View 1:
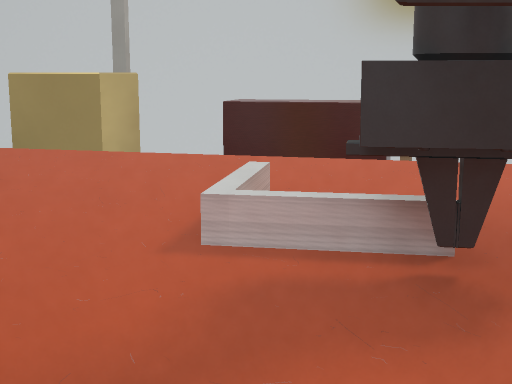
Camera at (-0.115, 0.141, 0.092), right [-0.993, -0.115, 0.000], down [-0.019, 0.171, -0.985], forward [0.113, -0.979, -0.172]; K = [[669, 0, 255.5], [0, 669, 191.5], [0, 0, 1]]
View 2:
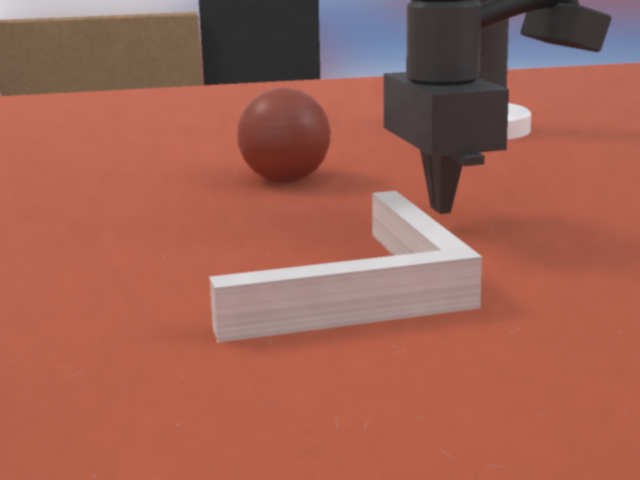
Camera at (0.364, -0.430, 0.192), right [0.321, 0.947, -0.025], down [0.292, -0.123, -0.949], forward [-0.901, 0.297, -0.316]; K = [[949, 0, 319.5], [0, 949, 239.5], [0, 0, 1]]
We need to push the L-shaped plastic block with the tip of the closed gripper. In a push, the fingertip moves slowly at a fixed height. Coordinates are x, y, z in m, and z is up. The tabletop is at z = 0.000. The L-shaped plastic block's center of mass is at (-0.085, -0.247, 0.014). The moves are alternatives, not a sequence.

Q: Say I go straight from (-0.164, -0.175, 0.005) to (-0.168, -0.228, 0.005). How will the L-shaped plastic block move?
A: It slides, and turns counterclockwise by about 15° (seen from above).

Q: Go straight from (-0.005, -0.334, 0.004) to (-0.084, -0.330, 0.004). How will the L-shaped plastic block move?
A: It slides, and turns clockwise by about 25° (seen from above).

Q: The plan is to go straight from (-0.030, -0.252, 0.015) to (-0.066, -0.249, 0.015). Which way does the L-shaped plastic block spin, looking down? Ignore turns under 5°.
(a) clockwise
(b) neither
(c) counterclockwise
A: b

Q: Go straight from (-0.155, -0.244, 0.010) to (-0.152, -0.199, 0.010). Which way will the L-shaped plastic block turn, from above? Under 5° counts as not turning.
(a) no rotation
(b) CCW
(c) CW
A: c

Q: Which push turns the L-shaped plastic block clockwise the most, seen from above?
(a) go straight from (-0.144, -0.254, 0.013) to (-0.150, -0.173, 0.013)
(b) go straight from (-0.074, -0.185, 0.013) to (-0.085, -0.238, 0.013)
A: (a)

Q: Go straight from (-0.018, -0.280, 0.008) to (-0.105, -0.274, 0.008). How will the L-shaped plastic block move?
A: It slides, and turns clockwise by about 30° (seen from above).

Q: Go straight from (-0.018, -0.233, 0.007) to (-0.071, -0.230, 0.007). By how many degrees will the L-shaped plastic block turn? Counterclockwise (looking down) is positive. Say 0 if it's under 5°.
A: 16

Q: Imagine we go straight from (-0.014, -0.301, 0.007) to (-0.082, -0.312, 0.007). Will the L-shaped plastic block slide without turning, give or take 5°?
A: No
